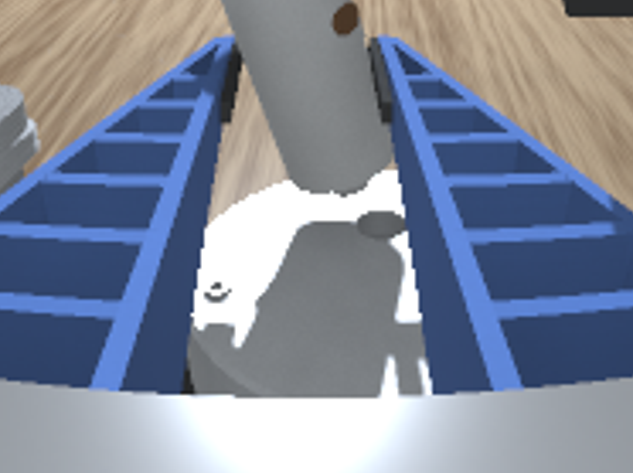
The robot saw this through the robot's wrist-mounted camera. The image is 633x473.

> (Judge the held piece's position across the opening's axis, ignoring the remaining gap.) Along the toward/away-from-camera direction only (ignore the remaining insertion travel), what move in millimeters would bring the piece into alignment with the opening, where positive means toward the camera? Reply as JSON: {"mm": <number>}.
{"mm": 6}

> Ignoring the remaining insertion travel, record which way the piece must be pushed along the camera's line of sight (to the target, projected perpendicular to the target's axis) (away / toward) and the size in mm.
Toward, 6 mm

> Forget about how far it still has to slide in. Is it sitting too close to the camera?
No

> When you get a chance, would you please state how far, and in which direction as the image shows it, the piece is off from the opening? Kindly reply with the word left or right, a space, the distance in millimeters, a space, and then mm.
left 8 mm

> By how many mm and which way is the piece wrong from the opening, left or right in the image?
8 mm left

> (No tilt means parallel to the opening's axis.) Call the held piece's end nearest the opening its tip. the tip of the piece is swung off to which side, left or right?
right

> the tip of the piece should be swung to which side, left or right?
left

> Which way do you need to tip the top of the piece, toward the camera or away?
away

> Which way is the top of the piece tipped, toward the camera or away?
toward

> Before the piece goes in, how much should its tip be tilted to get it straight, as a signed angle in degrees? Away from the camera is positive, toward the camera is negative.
-3°
